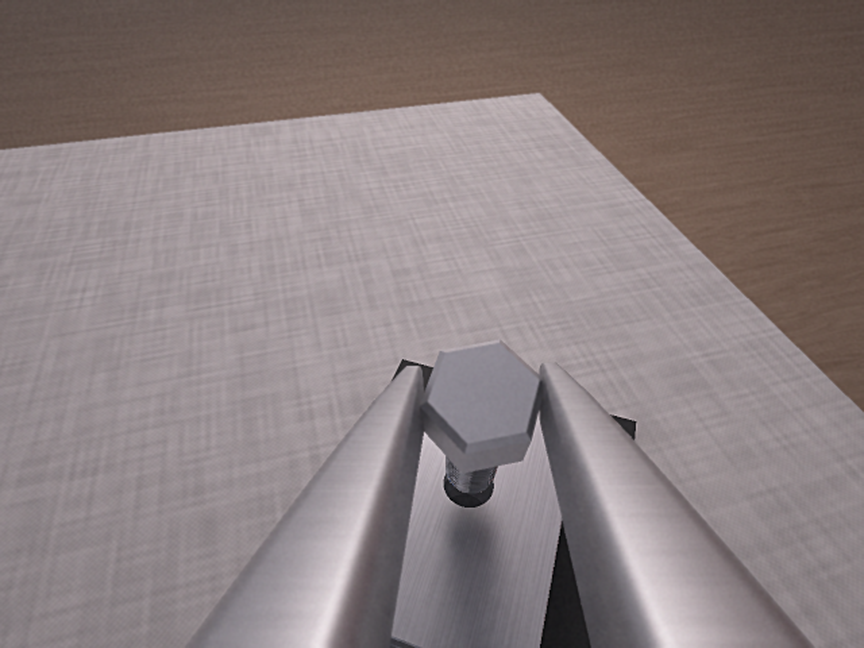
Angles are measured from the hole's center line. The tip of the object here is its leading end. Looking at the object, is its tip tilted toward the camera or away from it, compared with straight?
away
